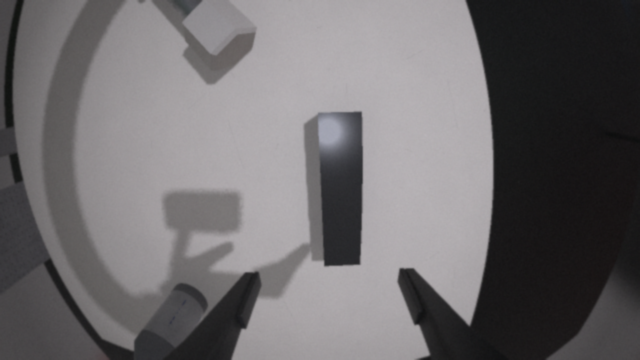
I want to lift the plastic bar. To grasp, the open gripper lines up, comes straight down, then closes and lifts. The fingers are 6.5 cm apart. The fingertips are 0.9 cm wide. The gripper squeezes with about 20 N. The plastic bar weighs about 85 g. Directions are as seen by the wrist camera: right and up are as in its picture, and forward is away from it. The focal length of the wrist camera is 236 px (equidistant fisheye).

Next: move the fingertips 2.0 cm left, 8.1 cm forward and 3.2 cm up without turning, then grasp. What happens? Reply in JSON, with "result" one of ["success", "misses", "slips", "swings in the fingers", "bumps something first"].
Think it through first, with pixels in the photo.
Open fingertips: [259, 197] and [341, 195]
Their height above the table: 1.9 cm
Way in: a finger hits the plastic bar at [344, 192].
Answer: {"result": "bumps something first"}

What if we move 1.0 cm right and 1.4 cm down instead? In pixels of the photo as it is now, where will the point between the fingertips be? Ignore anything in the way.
[350, 304]

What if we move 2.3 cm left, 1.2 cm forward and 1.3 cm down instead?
[285, 290]

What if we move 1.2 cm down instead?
[329, 300]

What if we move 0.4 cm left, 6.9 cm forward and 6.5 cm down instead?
[320, 315]

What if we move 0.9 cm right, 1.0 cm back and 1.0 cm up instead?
[353, 266]

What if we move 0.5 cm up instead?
[329, 269]

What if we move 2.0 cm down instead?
[328, 314]
